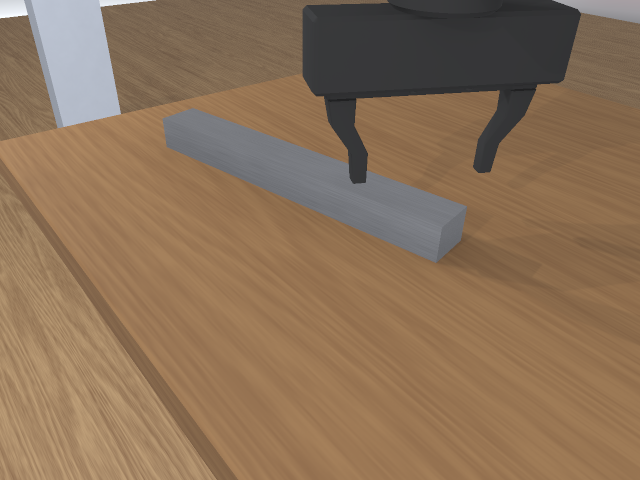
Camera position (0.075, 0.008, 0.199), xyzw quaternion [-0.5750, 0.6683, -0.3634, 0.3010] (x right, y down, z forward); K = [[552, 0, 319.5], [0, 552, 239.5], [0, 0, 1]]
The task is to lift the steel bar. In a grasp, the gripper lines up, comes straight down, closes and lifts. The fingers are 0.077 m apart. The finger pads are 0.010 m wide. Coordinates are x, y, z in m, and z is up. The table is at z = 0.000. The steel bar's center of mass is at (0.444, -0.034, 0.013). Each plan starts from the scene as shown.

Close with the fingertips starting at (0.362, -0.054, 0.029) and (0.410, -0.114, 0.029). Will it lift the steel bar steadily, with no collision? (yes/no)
no

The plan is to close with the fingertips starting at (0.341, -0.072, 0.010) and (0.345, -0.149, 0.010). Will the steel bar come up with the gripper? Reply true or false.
false
